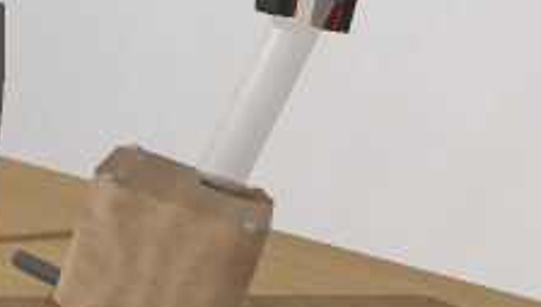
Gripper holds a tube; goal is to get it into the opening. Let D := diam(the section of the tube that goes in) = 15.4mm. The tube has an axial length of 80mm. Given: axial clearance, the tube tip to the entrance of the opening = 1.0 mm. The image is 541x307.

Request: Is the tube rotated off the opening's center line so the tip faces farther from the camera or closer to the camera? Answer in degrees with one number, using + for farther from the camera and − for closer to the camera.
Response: -2
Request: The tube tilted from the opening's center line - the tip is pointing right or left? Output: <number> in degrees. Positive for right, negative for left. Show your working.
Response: Tip at [216, 182]
50 mm back along its center line: [288, 38]
If it were straight, that would be at [270, 30]
The difference has a component of 19.9 px right
At about 3.26 px/mm, that's 19.9 / 3.26 = 6.1 mm
Its back end leans asin(6.1 / 50) = 7° that way, so its tip points left
=> -7
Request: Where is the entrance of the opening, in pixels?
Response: [226, 189]
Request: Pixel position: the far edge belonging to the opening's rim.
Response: [228, 185]
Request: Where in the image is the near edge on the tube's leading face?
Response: [215, 185]
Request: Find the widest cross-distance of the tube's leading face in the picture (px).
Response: 44 px
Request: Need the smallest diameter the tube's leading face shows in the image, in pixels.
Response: 6 px
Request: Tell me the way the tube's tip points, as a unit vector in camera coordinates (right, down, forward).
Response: [-0.44, 0.88, 0.16]
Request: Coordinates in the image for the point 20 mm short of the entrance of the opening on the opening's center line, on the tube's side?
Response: [248, 129]
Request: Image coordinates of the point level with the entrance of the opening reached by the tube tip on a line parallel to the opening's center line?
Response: [215, 185]
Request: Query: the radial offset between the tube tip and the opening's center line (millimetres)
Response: 3.7 mm
